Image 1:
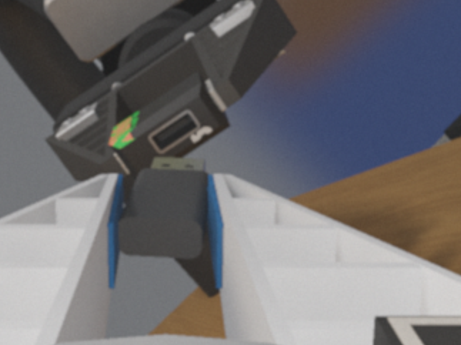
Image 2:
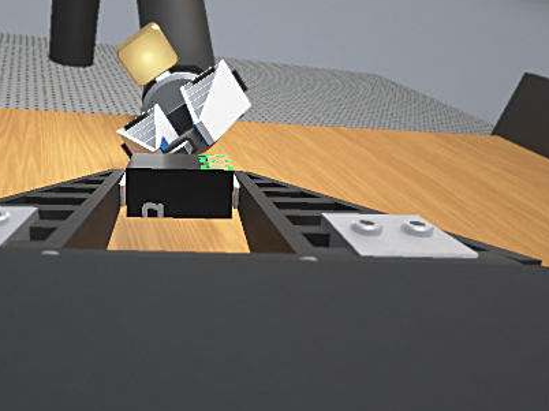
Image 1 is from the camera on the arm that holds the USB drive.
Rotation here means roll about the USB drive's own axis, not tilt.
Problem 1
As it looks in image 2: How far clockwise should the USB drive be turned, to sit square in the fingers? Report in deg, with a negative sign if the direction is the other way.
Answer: 0
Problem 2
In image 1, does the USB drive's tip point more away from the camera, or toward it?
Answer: Away
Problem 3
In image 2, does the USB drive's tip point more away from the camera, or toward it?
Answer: Toward
